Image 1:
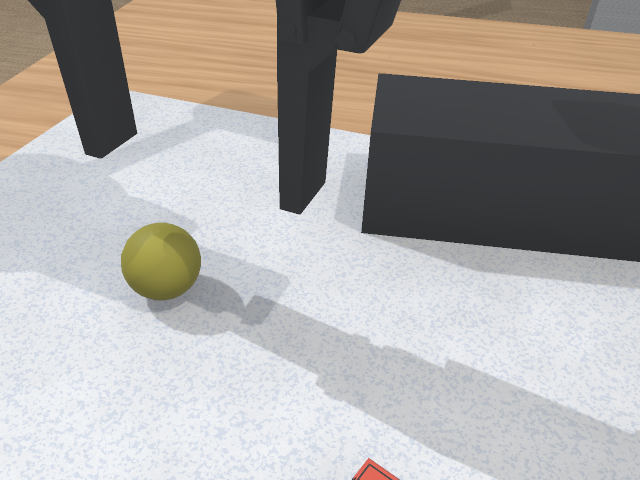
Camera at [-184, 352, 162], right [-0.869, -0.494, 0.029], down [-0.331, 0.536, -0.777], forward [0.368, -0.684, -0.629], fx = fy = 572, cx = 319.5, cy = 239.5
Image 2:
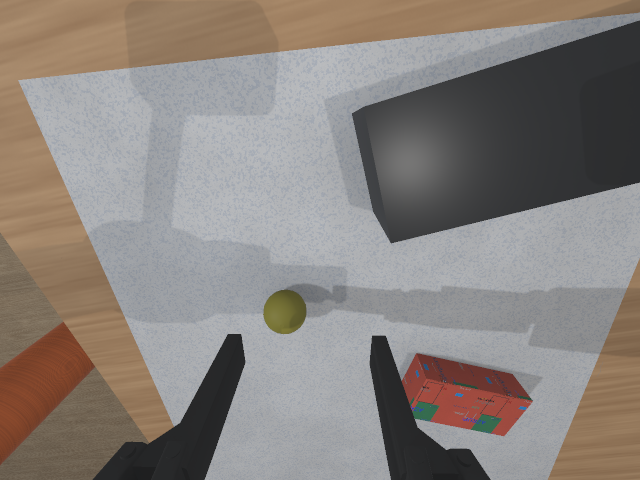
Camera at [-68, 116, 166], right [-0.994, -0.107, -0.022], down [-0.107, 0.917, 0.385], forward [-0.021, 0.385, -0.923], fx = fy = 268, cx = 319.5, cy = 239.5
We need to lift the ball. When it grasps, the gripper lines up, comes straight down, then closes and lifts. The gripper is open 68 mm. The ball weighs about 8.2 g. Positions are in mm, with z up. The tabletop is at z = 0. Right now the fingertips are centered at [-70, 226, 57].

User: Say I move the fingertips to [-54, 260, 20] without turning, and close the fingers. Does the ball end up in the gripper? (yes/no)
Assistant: no

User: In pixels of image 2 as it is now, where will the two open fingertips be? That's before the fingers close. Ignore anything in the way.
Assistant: [236, 343] and [331, 344]

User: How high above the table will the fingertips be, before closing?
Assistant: 20 mm

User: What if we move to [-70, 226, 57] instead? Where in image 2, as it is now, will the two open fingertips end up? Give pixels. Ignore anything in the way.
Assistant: [244, 349] and [371, 350]
